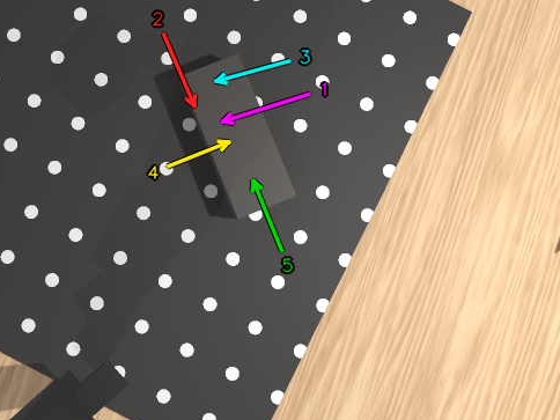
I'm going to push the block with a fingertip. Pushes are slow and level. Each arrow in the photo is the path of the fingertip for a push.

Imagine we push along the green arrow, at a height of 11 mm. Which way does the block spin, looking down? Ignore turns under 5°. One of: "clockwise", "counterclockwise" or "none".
none
